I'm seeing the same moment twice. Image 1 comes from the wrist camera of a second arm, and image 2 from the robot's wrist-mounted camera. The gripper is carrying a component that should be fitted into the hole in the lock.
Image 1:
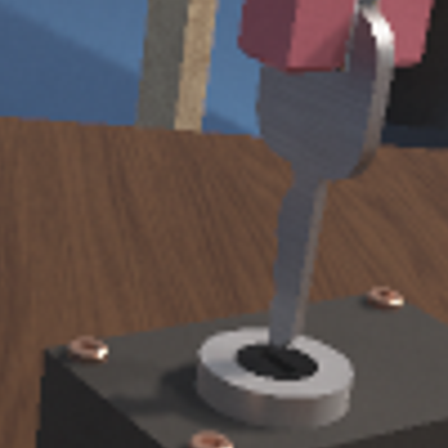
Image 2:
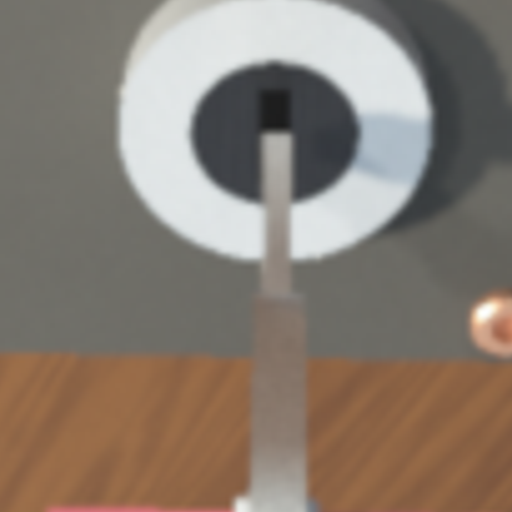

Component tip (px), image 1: [278, 343]
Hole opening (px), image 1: [276, 361]
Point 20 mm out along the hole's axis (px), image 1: [295, 248]
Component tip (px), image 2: [276, 158]
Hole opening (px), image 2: [274, 135]
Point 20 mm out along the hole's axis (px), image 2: [273, 279]
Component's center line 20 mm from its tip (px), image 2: [275, 308]
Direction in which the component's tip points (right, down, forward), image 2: [0.01, -0.64, 0.77]
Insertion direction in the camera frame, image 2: [0.01, -0.64, 0.77]
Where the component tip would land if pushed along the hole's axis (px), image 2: [276, 136]
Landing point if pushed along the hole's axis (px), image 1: [275, 361]
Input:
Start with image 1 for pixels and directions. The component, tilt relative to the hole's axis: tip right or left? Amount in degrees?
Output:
0.0°
